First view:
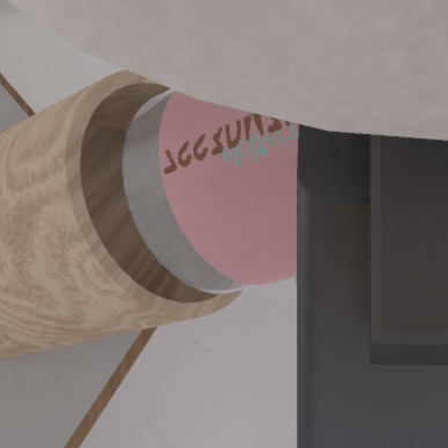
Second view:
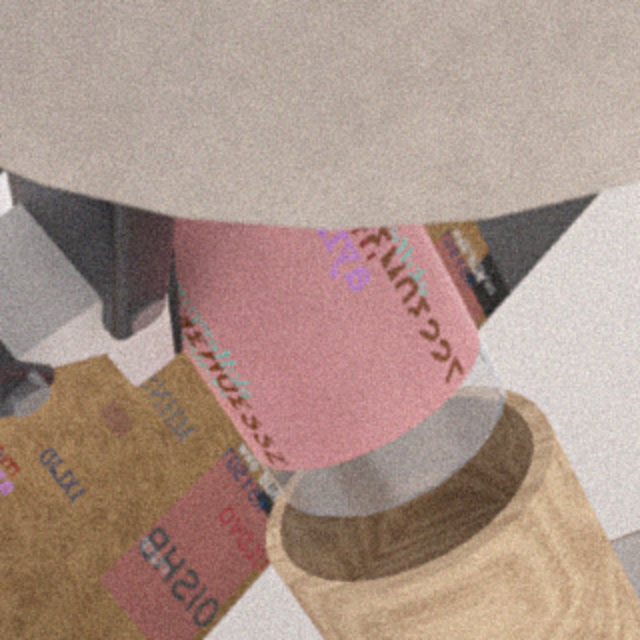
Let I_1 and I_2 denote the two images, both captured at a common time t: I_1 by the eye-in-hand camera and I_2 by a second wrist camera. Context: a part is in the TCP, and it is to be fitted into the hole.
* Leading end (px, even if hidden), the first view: (199,194)
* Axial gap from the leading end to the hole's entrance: 6.5 mm
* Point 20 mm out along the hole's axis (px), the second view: (337,380)
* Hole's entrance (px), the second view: (397,480)
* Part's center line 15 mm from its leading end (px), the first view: (260,172)
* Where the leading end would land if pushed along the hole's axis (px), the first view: (174,203)
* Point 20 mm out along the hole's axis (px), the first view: (256,163)
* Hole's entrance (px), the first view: (177,192)
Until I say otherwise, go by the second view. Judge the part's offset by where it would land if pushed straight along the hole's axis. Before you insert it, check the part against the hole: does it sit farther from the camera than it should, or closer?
Farther
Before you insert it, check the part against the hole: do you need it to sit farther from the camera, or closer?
Closer
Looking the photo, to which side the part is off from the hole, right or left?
Right
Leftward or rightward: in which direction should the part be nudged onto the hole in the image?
Leftward
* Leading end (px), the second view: (390,440)
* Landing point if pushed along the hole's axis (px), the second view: (409,471)
